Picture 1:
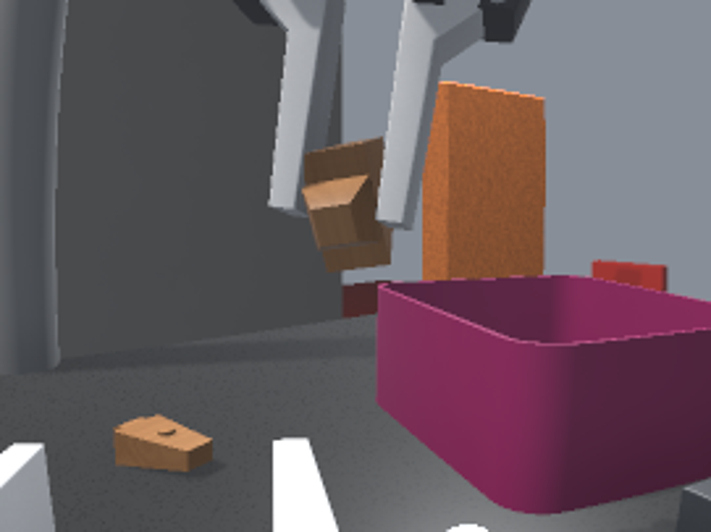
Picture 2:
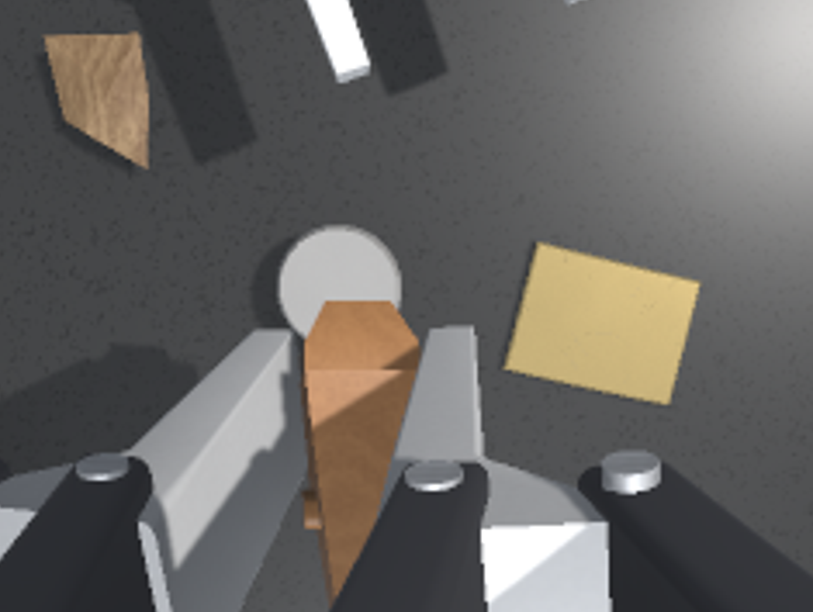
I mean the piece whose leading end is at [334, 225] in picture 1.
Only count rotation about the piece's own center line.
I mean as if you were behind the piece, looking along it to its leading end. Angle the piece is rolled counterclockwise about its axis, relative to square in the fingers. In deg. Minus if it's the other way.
-16
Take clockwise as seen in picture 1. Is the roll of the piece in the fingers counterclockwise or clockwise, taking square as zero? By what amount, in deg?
Counterclockwise, 16°
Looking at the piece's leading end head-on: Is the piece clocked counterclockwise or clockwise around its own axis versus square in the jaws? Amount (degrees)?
Counterclockwise, 16°
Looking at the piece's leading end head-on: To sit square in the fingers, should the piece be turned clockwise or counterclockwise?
Clockwise
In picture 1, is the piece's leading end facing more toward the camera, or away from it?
Toward
